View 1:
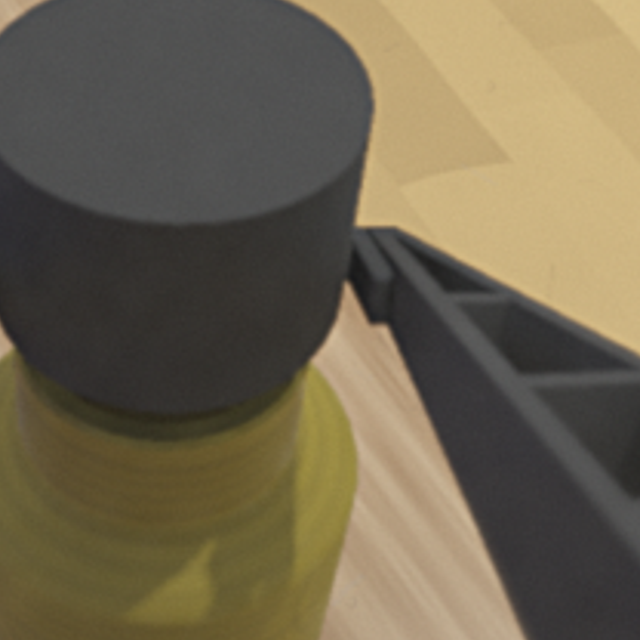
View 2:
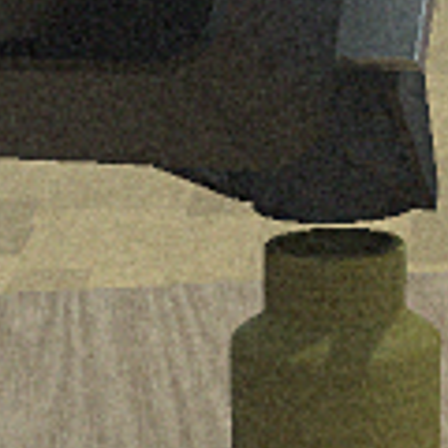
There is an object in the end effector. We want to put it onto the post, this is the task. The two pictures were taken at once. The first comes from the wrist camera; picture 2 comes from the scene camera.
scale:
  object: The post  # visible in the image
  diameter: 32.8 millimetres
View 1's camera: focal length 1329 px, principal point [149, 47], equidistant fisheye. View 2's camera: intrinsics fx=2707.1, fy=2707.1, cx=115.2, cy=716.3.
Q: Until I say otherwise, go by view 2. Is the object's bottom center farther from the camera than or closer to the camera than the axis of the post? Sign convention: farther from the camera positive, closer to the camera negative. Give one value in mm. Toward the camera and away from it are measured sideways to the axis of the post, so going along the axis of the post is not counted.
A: -0.3
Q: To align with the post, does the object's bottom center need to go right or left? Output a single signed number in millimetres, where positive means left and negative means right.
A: -0.1
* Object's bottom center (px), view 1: [165, 274]
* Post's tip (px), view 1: [162, 326]
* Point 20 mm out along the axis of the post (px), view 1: [169, 190]
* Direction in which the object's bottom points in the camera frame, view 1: [-0.03, 0.81, 0.59]
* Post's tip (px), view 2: [334, 242]
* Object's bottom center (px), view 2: [333, 206]
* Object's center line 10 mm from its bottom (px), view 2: [333, 162]
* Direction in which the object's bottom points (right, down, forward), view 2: [0.04, 0.92, 0.39]
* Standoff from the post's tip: 8.5 mm
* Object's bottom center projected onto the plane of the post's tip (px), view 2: [333, 242]
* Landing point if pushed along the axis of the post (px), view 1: [163, 329]
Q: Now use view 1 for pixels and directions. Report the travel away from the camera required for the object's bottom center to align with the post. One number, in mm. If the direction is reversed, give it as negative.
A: 0.3
